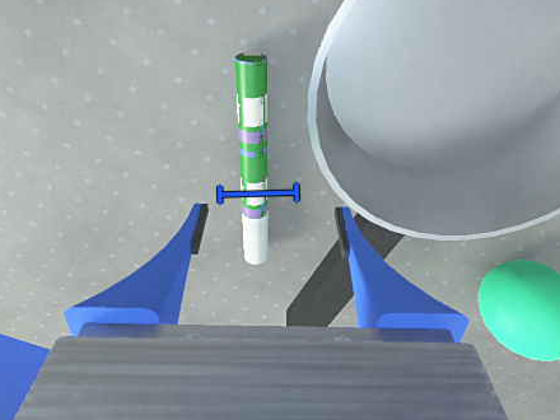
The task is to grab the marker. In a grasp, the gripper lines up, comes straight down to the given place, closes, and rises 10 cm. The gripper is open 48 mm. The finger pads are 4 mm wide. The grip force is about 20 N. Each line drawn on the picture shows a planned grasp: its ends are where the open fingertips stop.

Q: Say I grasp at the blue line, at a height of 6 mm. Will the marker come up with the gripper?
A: Yes.
